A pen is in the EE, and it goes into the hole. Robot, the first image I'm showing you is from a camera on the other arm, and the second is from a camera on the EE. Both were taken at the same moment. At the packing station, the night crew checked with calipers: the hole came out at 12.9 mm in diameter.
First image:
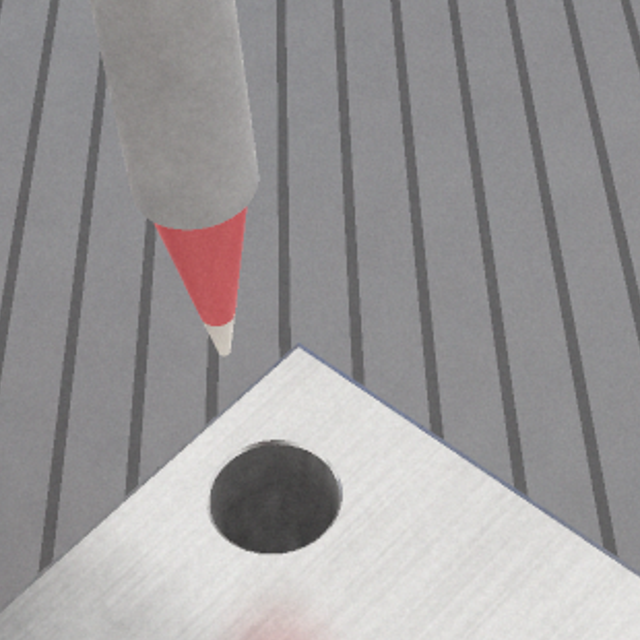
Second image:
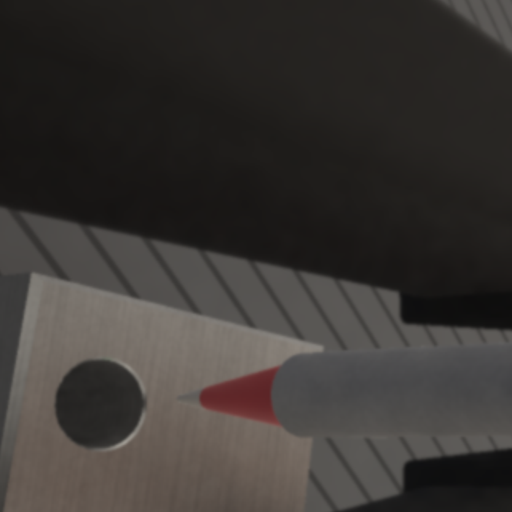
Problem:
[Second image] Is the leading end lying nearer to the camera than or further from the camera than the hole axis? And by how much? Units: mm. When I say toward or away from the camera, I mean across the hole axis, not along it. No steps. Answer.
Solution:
Nearer, 3.5 mm
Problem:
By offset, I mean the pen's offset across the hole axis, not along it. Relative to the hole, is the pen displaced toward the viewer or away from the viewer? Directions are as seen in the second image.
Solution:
Toward the viewer
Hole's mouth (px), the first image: [273, 495]
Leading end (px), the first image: [224, 351]
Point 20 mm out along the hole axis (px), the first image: [254, 371]
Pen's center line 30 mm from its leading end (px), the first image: [182, 114]
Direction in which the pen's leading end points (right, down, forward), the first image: [0.14, 0.65, 0.75]
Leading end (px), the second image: [180, 399]
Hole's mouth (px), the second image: [102, 404]
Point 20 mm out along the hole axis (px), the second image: [201, 401]
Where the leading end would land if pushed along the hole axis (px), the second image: [78, 402]
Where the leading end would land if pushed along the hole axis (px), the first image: [246, 478]
